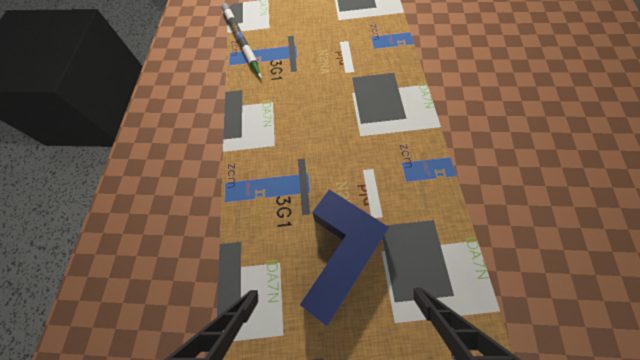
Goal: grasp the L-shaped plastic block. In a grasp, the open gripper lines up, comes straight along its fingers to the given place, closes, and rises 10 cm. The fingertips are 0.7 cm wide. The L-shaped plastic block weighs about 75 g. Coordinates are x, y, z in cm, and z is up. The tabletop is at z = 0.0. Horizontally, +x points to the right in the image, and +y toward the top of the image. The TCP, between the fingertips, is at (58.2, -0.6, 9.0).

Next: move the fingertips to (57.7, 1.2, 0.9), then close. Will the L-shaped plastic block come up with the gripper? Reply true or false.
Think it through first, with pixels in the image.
Open fingertips: (277, 277) and (380, 275)
Their height above the table: 0.9 cm
Way in: clear.
The fingers overlap it by 2.1 cm from their tips.
Width at the pads: 4.2 cm
Once gripped, the pads press on it about 10° from head-on.
Weight: about 75 g
Center of mass: (343, 251)
The pads can hold that.
Answer: true

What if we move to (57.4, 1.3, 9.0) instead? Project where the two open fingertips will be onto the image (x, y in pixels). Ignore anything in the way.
(248, 260) and (395, 257)

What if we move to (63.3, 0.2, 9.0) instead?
(352, 280) and (508, 278)
